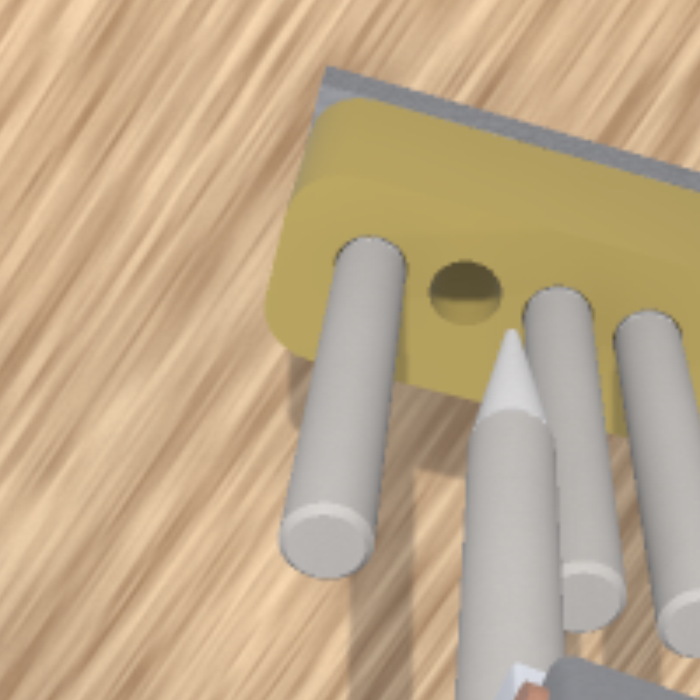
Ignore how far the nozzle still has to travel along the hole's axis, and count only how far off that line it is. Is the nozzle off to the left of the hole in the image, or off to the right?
It's off to the right.

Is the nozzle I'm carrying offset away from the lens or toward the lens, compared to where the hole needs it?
It's offset toward the lens.
